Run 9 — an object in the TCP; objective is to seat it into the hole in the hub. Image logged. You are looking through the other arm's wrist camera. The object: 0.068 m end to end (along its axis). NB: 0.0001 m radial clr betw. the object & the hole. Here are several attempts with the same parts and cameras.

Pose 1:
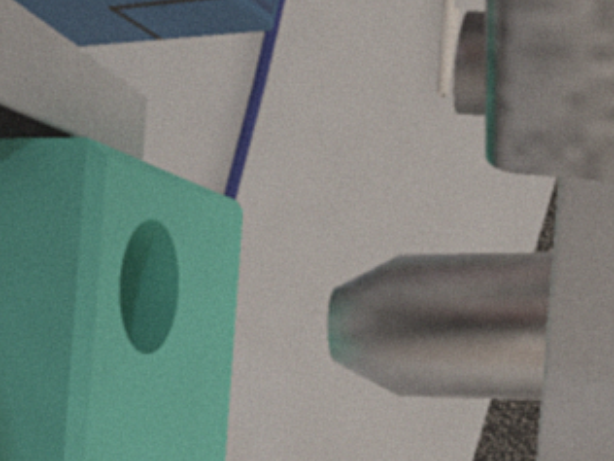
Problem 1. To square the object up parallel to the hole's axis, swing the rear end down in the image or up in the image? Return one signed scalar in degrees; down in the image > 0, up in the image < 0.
+3
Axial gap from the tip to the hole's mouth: 16.8 mm

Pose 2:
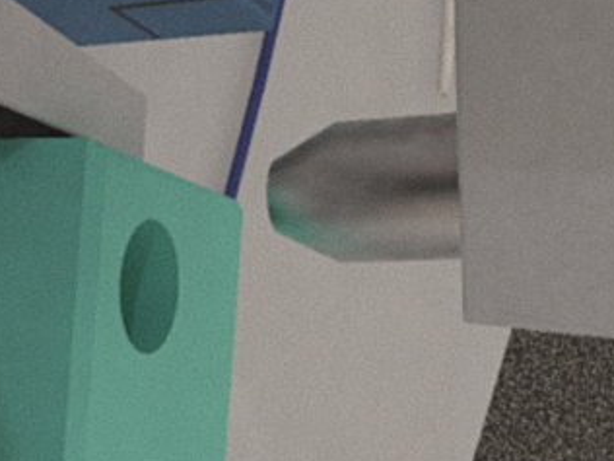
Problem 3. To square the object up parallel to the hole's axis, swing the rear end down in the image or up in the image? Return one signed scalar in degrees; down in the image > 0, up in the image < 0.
+4
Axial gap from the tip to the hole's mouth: 11.2 mm

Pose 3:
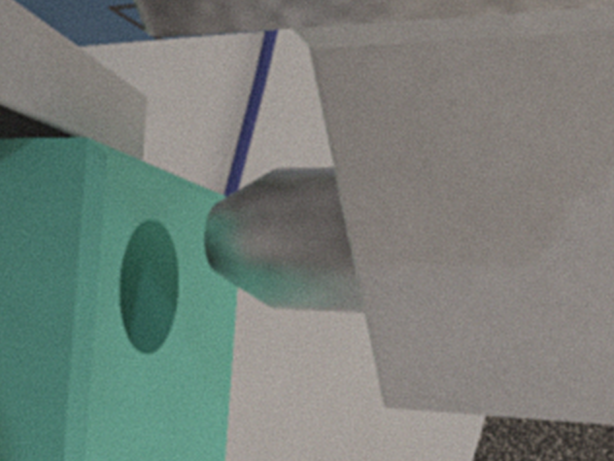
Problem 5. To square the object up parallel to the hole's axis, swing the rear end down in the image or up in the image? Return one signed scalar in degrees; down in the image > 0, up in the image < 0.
0
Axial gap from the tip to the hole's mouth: 6.8 mm

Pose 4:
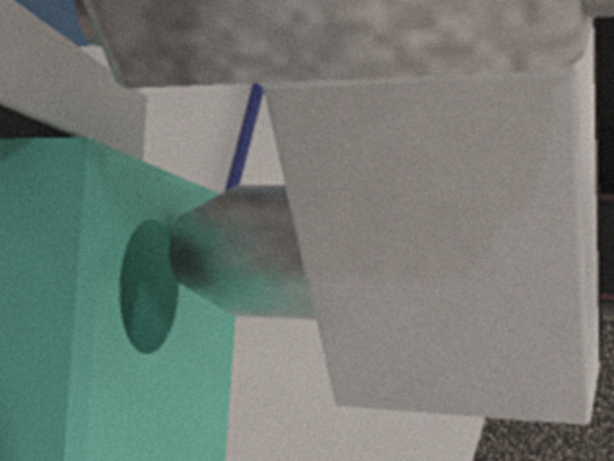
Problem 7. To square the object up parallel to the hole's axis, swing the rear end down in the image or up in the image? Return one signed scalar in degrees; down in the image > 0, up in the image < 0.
0
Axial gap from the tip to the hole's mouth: 1.0 mm

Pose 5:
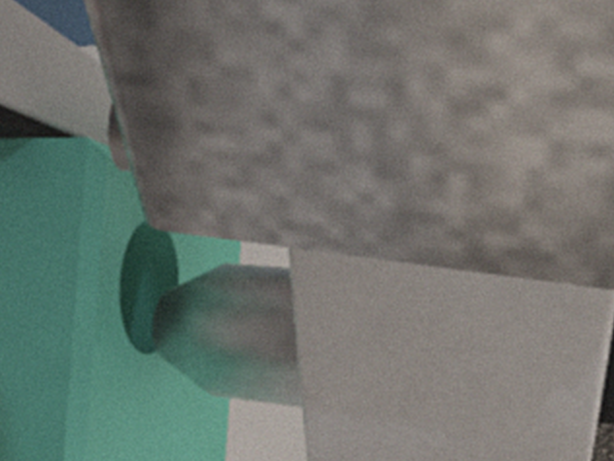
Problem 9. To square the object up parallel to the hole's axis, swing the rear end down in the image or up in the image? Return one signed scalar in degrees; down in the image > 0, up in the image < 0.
-2
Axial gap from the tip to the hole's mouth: 1.1 mm

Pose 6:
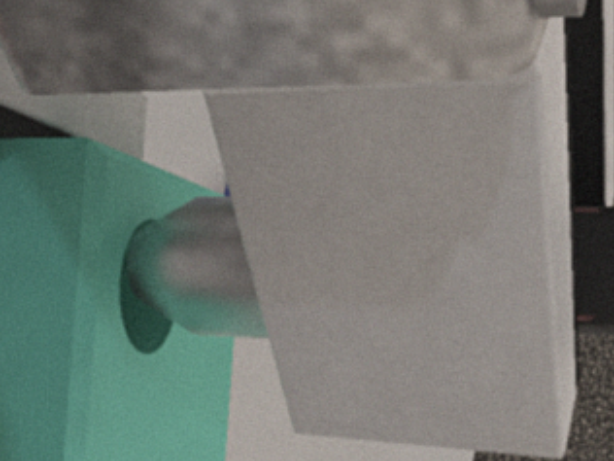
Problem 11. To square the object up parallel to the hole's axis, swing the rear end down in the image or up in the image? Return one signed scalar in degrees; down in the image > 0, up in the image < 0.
0
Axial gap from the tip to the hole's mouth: 0.2 mm

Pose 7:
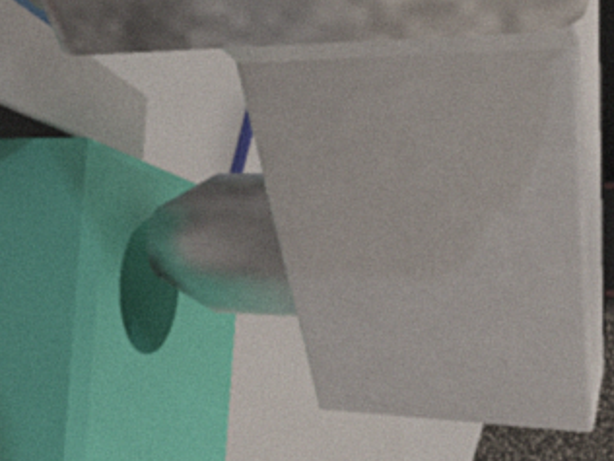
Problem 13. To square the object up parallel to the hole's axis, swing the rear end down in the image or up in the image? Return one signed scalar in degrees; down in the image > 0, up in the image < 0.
0
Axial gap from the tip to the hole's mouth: 1.9 mm
